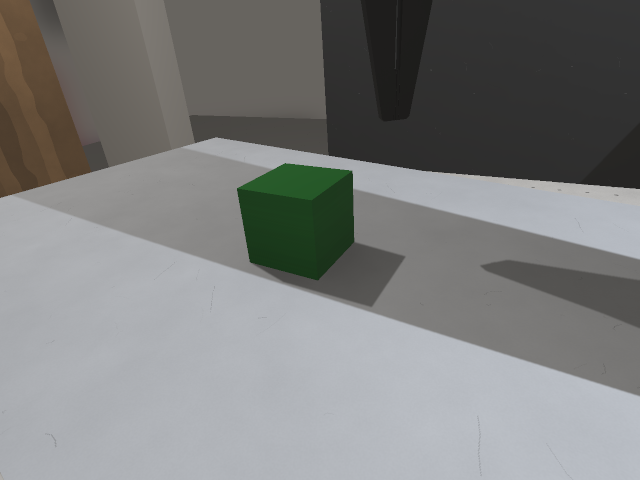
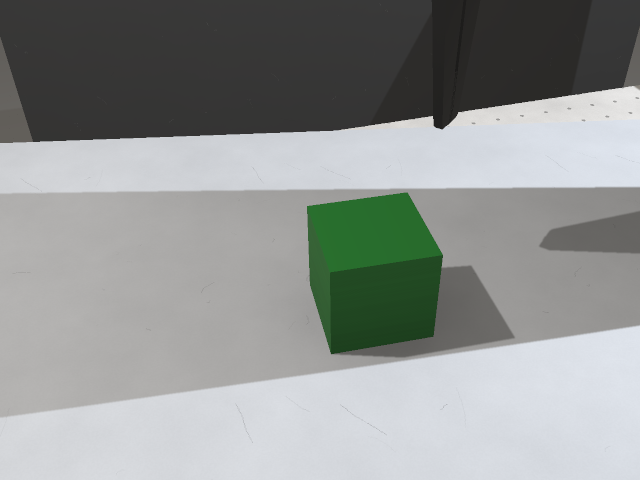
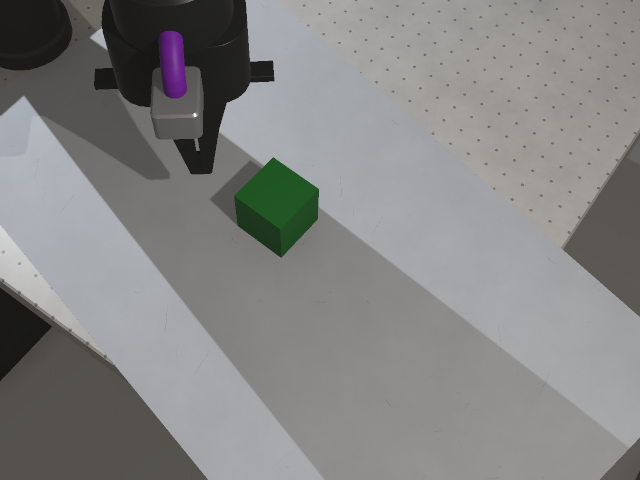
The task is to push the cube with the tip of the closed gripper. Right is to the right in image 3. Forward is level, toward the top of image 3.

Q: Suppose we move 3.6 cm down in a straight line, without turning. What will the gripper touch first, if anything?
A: Nothing
